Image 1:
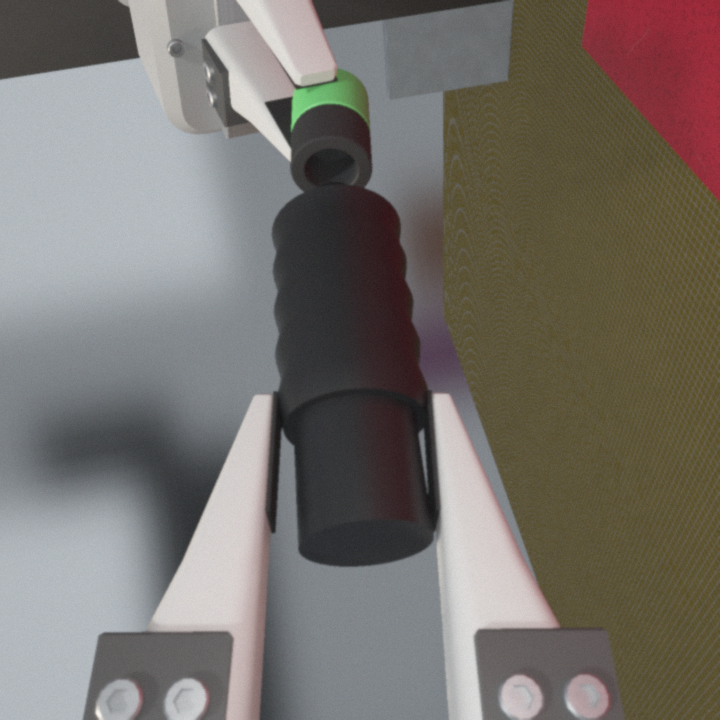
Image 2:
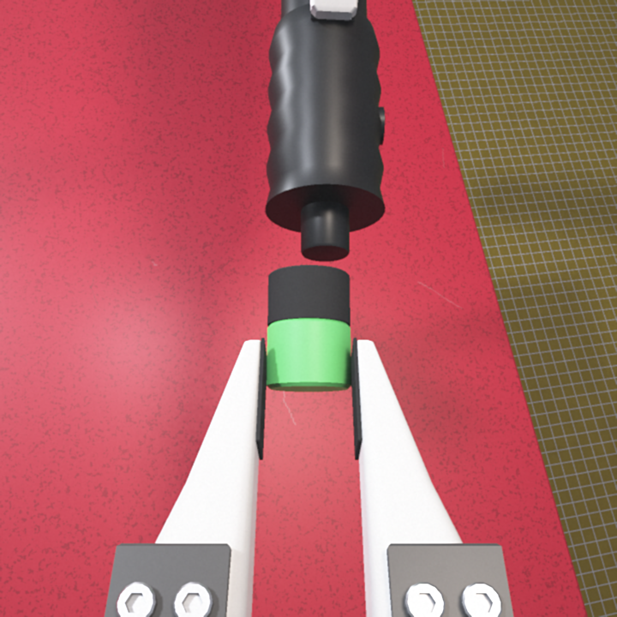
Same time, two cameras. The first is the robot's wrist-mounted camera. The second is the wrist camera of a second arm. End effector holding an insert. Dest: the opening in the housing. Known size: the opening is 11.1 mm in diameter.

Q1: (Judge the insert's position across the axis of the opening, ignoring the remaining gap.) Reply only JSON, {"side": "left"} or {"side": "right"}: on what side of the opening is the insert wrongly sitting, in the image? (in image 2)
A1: {"side": "right"}
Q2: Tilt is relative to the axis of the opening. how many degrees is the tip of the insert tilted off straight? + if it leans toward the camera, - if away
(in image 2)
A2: +3°
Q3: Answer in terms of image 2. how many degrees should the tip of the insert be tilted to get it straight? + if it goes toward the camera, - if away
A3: -3°
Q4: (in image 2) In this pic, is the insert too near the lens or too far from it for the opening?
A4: Too far
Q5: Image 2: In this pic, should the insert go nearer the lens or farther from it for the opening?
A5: Nearer
